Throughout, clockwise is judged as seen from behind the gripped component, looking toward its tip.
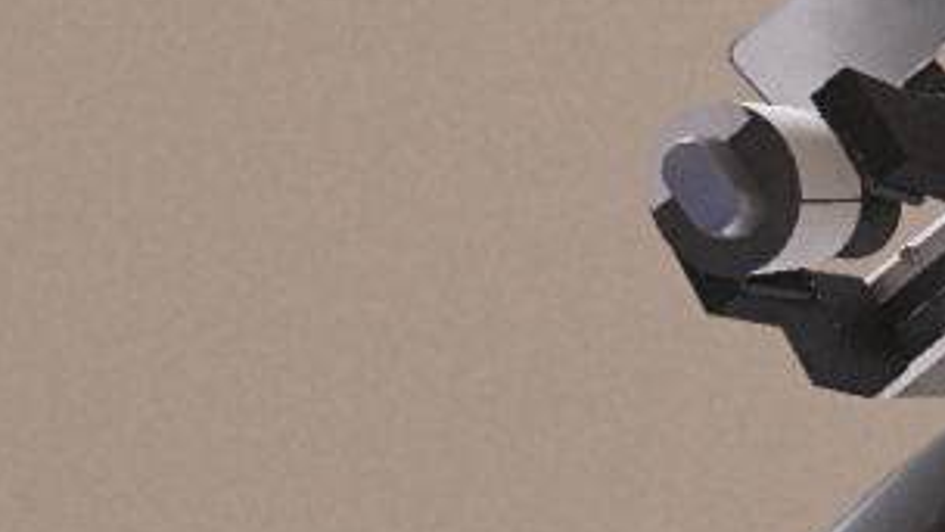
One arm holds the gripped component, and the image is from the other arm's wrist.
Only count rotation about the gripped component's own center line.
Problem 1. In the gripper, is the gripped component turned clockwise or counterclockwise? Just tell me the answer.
Clockwise
